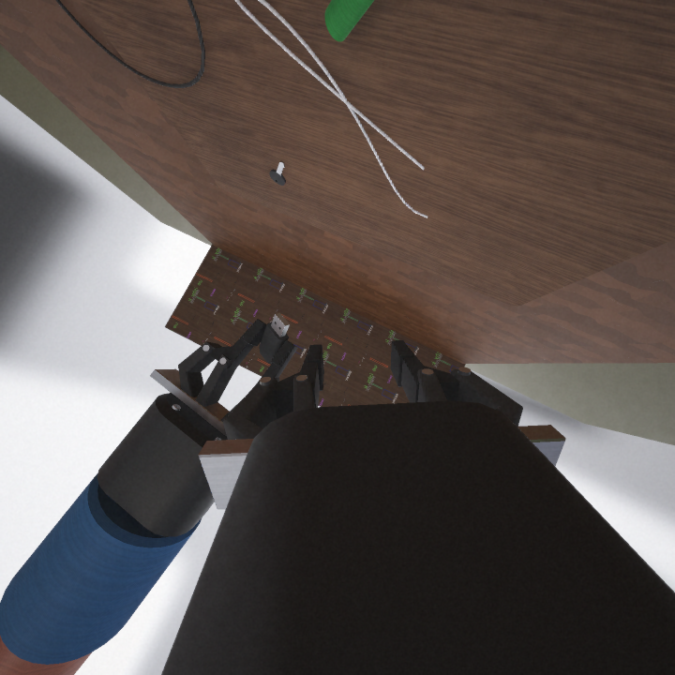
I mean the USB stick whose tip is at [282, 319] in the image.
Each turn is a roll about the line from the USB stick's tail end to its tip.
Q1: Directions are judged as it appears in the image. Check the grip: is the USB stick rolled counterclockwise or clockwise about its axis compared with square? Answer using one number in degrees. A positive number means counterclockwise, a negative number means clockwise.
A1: -17
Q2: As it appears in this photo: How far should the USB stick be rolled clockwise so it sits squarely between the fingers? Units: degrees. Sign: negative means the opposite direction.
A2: -17
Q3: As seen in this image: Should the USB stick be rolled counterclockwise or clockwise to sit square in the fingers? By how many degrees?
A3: Counterclockwise, 17°
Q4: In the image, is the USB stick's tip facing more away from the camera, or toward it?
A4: Toward
